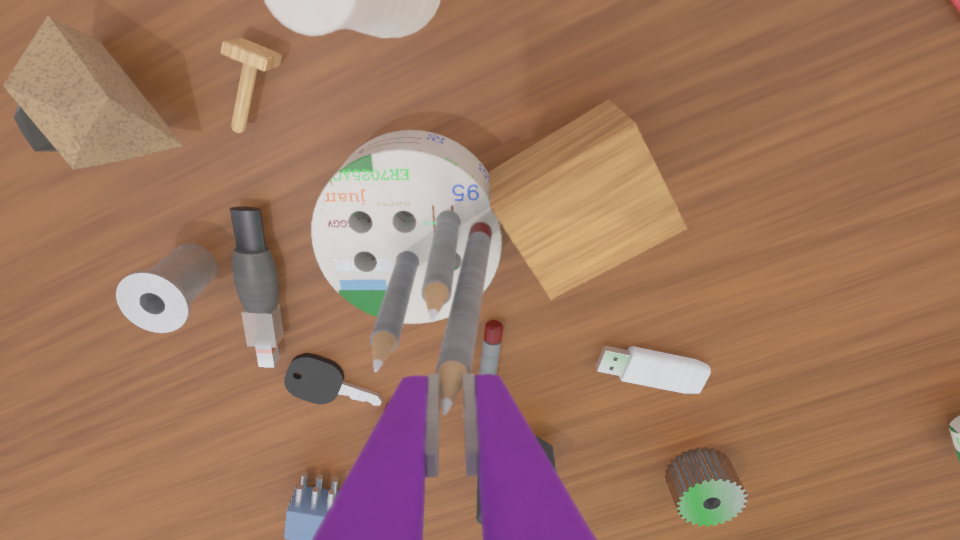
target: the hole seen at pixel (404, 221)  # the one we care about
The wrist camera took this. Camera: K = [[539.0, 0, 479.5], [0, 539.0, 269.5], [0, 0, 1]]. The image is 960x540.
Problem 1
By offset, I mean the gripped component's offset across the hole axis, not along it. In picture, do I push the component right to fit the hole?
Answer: No
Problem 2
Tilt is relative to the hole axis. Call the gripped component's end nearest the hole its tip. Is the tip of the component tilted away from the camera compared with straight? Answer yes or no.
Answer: no
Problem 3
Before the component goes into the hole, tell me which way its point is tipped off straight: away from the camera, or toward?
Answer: Toward
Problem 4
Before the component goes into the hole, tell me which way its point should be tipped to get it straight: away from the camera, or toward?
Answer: Away
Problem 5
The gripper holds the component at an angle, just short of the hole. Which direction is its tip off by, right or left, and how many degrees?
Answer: Right, 3.9 degrees
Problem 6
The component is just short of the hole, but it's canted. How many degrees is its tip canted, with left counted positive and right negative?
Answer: -3.9°
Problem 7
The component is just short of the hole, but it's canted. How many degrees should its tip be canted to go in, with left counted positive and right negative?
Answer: +3.9°
